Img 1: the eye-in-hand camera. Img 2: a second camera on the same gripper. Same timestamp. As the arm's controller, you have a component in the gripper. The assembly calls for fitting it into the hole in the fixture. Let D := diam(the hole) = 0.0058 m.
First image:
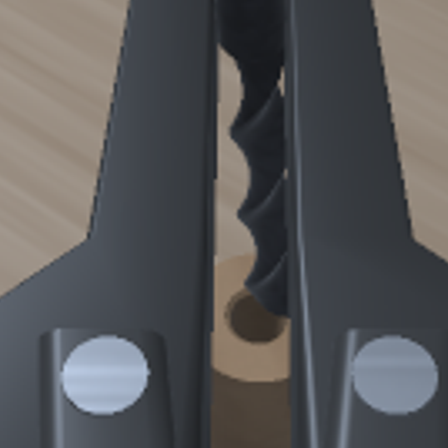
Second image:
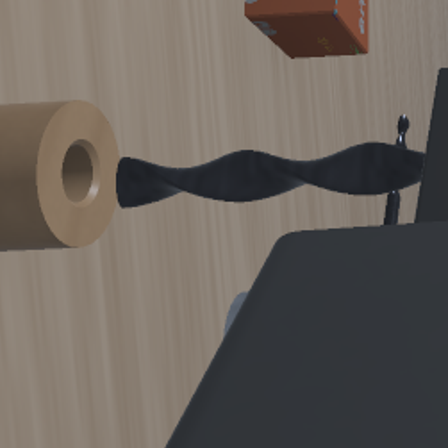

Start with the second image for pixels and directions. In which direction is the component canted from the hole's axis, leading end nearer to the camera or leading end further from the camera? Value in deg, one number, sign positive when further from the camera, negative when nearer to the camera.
6

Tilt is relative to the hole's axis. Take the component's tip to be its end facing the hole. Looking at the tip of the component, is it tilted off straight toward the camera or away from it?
Away

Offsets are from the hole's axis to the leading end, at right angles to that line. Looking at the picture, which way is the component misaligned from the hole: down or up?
Down

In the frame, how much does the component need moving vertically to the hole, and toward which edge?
1.2 mm, toward the top edge

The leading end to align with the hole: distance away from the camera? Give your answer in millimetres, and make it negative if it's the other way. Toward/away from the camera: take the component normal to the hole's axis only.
-0.4
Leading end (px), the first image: (271, 299)
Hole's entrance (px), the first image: (258, 315)
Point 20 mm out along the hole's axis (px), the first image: (266, 199)
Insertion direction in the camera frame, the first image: [-0.03, 0.67, 0.75]
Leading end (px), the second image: (122, 182)
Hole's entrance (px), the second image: (82, 173)
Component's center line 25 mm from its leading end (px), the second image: (363, 169)
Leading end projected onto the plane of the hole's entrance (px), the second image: (84, 184)
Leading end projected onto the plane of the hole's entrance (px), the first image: (269, 320)
